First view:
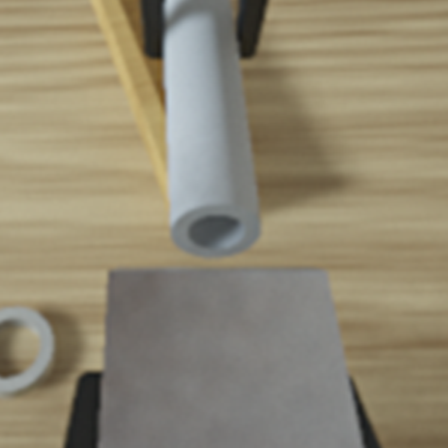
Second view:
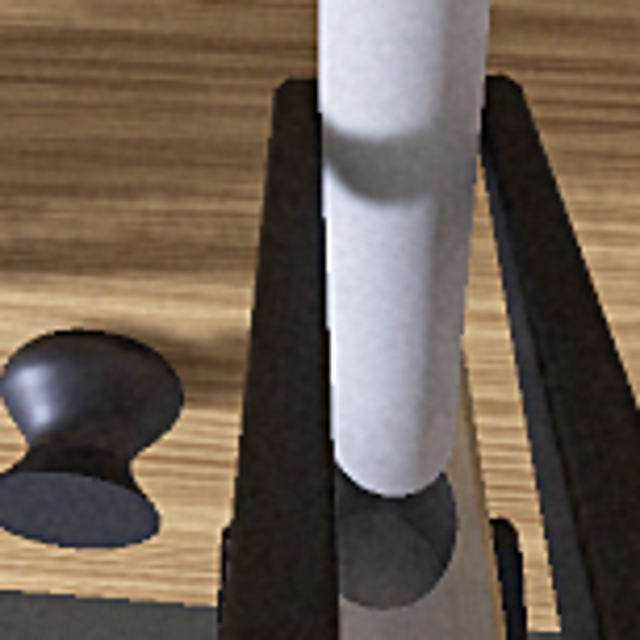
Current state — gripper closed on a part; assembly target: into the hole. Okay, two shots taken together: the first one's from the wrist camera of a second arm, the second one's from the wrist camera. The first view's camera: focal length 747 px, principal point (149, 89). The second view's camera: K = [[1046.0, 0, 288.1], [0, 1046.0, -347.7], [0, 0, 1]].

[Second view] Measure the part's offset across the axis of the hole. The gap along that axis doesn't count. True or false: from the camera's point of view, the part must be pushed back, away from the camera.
False
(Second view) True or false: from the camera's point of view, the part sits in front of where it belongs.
False
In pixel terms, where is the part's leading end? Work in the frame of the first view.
(216, 232)
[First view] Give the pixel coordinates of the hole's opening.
(215, 319)
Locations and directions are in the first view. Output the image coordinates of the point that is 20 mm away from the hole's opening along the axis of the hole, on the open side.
(208, 217)
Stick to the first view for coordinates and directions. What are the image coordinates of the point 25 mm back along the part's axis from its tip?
(207, 129)
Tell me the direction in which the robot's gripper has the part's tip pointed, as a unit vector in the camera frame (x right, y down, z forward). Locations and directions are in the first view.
[0.00, 0.69, -0.73]
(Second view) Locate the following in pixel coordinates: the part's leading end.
(389, 420)
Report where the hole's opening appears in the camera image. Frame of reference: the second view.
(378, 510)
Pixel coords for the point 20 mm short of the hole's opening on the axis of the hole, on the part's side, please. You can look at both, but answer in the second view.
(380, 424)
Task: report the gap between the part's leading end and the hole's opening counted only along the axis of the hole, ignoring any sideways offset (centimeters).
1.79 cm
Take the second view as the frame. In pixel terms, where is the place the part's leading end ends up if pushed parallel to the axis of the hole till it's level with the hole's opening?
(387, 497)
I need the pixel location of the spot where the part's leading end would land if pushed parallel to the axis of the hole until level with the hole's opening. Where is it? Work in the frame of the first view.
(223, 324)
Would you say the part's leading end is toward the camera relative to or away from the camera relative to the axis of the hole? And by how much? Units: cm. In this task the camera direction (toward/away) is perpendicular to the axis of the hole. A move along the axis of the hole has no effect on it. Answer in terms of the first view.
away, 0.17 cm
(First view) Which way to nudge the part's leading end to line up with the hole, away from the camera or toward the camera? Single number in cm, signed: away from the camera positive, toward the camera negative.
-0.17
